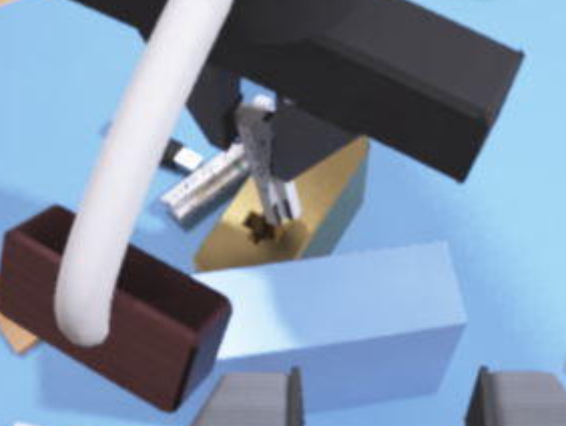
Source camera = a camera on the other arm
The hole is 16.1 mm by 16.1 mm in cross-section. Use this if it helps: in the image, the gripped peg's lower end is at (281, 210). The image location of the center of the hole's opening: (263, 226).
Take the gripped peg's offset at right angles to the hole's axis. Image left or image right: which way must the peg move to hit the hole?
Image left
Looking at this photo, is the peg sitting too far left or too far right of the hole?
It's sitting too far right.
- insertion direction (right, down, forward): [-0.04, 0.46, 0.89]
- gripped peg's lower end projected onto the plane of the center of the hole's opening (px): (282, 224)
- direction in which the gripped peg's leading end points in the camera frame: [0.11, 0.52, 0.85]
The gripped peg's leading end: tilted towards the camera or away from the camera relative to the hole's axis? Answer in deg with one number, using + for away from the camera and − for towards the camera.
-5
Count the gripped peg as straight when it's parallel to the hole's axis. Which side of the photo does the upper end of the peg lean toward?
The left.
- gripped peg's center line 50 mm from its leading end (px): (258, 128)
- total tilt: 9°
